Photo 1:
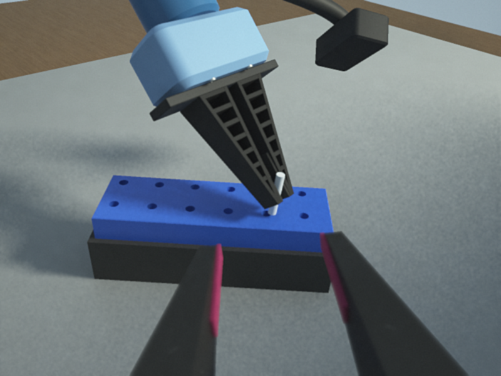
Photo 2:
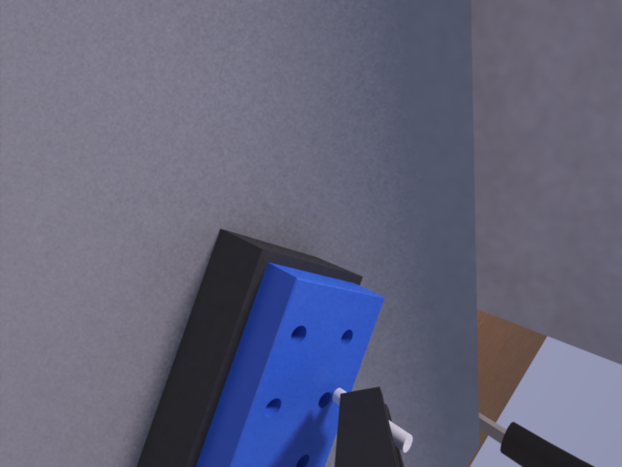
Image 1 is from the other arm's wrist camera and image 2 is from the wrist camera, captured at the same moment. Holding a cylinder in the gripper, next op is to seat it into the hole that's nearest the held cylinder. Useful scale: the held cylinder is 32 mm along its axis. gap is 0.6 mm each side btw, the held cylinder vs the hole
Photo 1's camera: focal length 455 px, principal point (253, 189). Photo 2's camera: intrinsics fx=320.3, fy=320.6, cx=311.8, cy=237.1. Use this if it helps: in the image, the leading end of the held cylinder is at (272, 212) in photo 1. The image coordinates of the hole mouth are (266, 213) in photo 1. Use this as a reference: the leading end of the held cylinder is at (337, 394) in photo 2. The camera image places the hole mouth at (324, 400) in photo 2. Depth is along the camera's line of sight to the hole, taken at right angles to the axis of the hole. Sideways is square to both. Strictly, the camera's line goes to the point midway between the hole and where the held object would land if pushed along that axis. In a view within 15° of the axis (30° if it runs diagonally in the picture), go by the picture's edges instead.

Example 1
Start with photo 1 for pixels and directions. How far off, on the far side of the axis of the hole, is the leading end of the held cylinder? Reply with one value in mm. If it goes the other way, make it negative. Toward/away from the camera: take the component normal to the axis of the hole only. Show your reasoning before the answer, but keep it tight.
Photo 1: leading end at (272, 212), hole at (266, 213)
Photo 2: leading end at (337, 394), hole at (324, 400)
Let g be the gap along the axis, d the offset away from photo 1's camera, and s the offset to the right in photo 1
s ≈ 4.0 mm
In photo 1 it looks 0.9 mm out along the axis: 0.79 g + 0.62 d = 0.9
In photo 2 it looks 2.7 mm out along the axis: 0.84 g - 0.48 d - 0.23 s = 2.7
Solving: g = 3.0 mm, d = -2.3 mm
=> -2.3
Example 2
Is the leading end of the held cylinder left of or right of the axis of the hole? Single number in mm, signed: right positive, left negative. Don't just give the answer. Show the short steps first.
Leading end at (272, 212), hole at (266, 213)
Gap along the axis ≈ 3.0 mm
Pushed straight in, it lands at (271, 216)
Its miss has a component of 5.8 px right
Scale that way ≈ 1.44 px/mm
Offset = 5.8 / 1.44 = 4.0 mm
=> 4.0
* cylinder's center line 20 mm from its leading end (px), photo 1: (277, 189)
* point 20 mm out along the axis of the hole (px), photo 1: (268, 190)
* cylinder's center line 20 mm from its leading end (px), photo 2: (378, 423)
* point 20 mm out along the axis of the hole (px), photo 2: (362, 434)
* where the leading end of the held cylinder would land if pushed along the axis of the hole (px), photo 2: (332, 390)
